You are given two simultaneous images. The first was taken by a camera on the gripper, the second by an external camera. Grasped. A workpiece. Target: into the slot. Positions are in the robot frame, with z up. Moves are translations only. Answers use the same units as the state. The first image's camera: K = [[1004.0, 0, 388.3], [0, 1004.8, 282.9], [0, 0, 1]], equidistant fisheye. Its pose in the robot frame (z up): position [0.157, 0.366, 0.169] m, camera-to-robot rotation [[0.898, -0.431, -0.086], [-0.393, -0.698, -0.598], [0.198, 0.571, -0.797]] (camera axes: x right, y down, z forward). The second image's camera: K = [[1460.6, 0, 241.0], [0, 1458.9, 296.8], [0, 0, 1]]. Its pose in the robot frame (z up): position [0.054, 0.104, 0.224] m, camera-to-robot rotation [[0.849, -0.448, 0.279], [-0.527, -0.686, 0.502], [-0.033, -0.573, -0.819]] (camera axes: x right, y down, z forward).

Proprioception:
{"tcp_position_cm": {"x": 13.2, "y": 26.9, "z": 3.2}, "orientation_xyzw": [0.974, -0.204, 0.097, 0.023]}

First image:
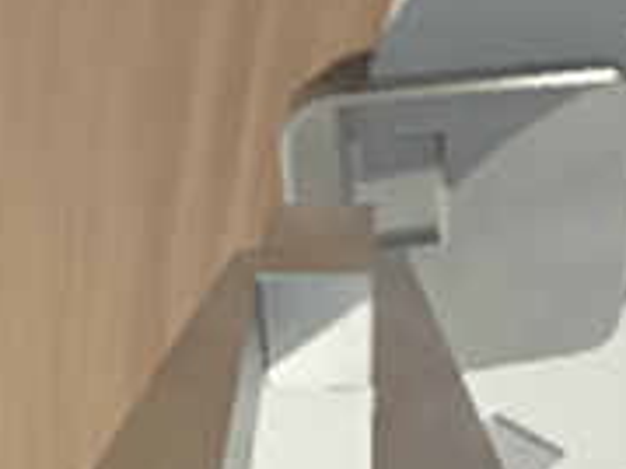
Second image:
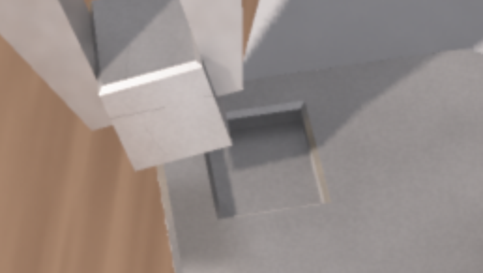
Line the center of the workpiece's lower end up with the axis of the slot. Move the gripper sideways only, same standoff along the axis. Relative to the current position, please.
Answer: {"x": 1.4, "y": -0.6, "z": 0.0}
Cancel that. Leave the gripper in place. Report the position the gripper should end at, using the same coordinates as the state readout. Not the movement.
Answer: {"x": 13.2, "y": 26.9, "z": 3.2}
